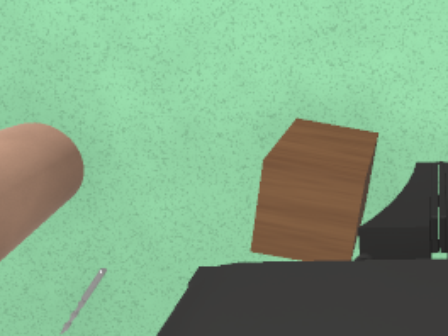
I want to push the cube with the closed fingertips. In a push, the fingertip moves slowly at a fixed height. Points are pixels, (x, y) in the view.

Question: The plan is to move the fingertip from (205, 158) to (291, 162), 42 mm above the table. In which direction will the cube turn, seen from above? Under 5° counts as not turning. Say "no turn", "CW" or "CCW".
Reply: CW
